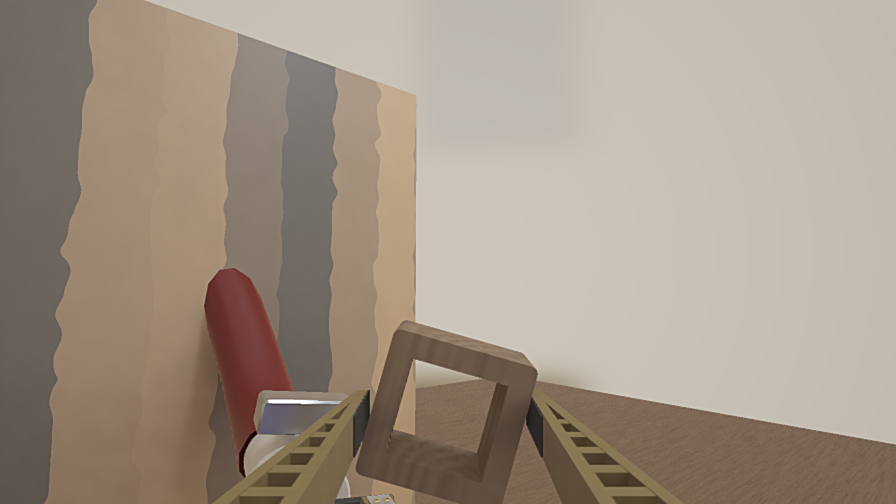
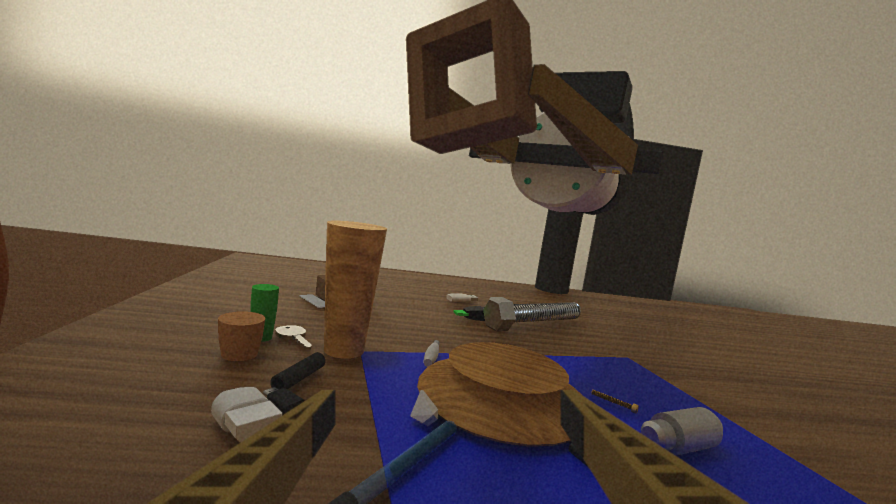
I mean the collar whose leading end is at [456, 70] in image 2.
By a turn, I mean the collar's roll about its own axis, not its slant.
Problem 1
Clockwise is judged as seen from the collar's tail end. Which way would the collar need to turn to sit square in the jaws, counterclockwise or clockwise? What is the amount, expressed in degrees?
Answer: 16° counterclockwise
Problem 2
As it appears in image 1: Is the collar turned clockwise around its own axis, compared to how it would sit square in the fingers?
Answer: yes
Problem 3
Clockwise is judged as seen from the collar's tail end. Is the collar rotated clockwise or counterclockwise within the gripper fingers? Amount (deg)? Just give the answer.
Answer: 16° clockwise
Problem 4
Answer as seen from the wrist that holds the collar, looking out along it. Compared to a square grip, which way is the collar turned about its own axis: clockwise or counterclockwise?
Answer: clockwise
